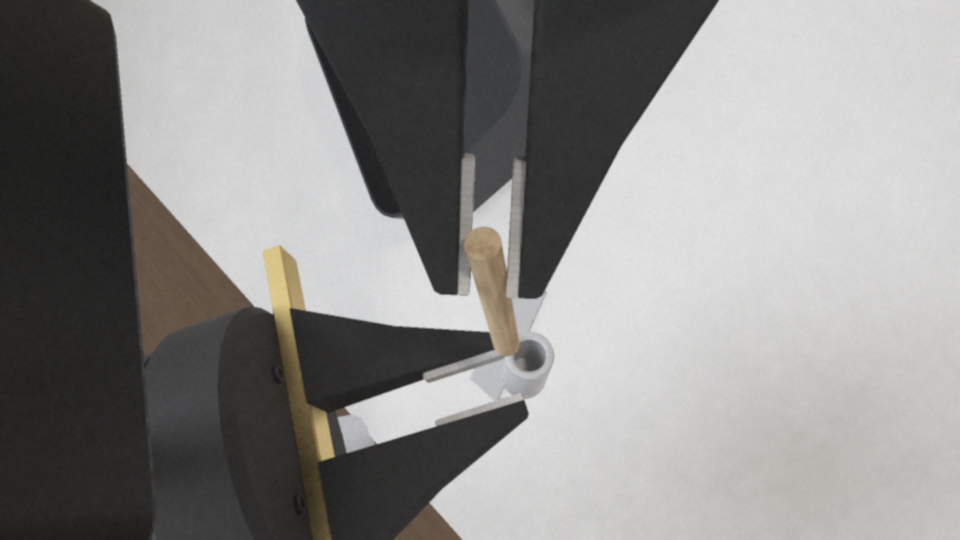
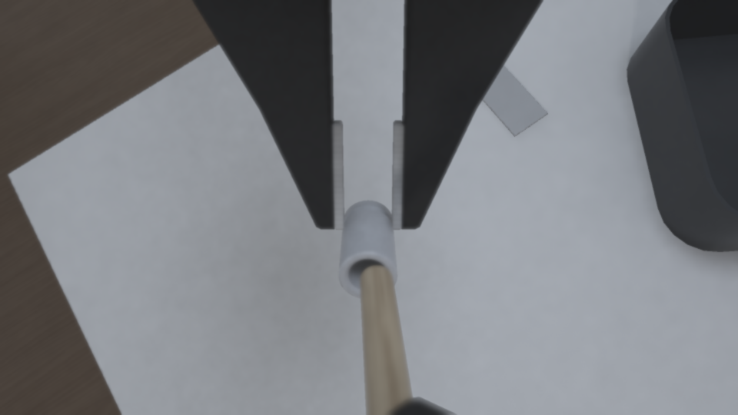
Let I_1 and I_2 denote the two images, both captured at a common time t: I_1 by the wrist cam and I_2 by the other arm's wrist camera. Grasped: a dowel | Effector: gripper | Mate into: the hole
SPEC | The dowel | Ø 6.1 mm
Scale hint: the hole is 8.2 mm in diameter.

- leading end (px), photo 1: (506, 344)
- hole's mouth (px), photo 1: (529, 354)
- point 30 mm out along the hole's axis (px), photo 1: (540, 313)
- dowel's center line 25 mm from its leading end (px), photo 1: (497, 306)
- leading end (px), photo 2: (376, 280)
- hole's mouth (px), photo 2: (367, 277)
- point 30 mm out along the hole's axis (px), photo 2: (367, 394)
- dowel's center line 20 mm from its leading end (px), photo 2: (383, 349)
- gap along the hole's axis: 8.8 mm
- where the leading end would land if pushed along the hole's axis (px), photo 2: (375, 253)
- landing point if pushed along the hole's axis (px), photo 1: (505, 354)
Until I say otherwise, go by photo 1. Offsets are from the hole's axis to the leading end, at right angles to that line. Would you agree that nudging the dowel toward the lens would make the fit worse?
Yes
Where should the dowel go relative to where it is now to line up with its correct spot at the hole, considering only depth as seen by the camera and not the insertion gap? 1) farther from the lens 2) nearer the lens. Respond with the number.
1
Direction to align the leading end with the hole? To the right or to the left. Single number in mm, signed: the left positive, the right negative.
-6.0
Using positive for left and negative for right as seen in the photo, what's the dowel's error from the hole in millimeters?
+6.0 mm
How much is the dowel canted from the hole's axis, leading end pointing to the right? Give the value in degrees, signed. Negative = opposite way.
7
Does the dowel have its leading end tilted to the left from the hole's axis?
no
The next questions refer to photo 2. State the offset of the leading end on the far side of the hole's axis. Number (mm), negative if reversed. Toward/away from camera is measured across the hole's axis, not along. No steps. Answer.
-5.9
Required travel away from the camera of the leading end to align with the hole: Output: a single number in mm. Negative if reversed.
5.9
